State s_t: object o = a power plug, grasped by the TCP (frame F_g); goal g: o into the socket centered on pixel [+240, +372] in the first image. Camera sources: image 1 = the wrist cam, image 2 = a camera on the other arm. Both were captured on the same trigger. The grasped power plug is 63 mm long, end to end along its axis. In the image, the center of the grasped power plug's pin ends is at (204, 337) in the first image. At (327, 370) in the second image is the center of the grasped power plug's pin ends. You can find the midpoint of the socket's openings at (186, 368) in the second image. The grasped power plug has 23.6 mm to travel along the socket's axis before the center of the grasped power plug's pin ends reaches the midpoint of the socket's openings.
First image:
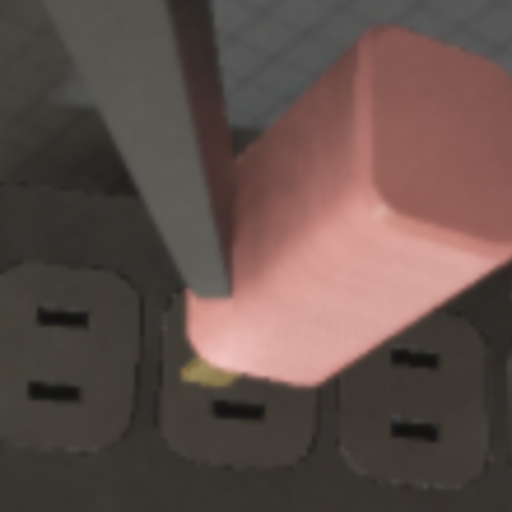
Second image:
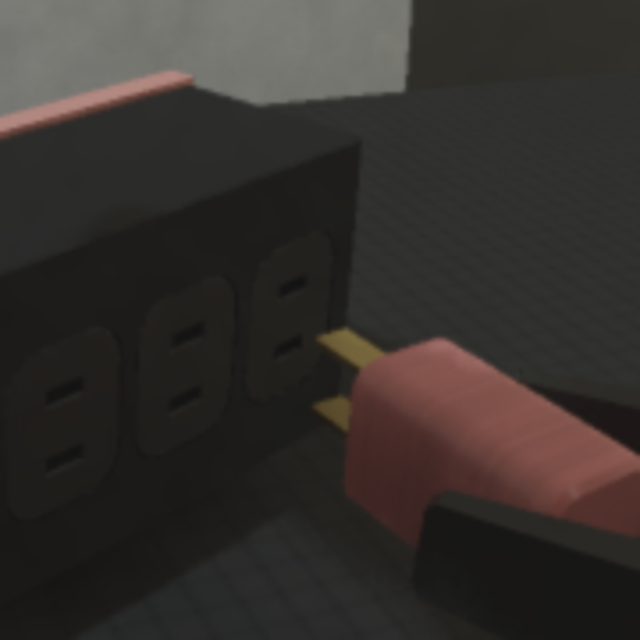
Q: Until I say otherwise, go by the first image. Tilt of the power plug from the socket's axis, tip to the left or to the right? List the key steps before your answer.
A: Tip at (204, 337)
50 mm back along its center line: (387, 184)
If it were straight, that would be at (271, 148)
The difference has a component of 121.9 px to the right
At about 9.08 px/mm, that's 121.9 / 9.08 = 13.4 mm
Its back end leans asin(13.4 / 50) = 16° that way, so its tip points to the left
=> left
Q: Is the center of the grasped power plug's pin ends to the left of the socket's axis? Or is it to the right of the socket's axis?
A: left
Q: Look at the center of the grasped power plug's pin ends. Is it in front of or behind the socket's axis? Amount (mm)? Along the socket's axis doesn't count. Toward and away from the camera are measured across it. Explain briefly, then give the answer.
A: The first image: tip at (204, 337), socket at (240, 372)
The second image: tip at (327, 370), socket at (186, 368)
Let g be the gap along the axis, d the offset away from the first image's camera, and s the offset to the right in the first image
s ≈ -6.9 mm
In the first image it looks 2.6 mm out along the axis: 0.43 g + 0.9 d + 0.03 s = 2.6
In the second image it looks 21.3 mm out along the axis: 0.81 g + 0.21 d - 0.55 s = 21.3
Solving: g = 23.7 mm, d = -8.2 mm
=> 8.2 mm in front
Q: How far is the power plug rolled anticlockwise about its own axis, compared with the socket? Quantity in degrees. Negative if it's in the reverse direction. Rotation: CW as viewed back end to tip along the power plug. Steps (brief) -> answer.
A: Across its tip, its midline runs from (183, 332) to (224, 341)
Matched to the socket, that would run from (183, 332) to (224, 342)
So it's rolled about 1° anticlockwise
=> 1
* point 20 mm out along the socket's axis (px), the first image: (263, 318)
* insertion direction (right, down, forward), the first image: [-0.25, 0.24, 0.94]
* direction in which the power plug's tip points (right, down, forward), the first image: [-0.50, 0.19, 0.84]
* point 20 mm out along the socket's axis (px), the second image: (274, 411)
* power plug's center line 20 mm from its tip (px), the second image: (402, 422)
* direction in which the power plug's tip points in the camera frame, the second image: [-0.41, -0.32, 0.86]
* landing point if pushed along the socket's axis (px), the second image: (222, 323)
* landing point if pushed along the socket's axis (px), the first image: (182, 400)
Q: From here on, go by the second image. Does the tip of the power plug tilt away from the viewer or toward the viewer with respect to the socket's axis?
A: away
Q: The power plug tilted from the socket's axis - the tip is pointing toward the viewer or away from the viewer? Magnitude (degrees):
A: 14 deg away
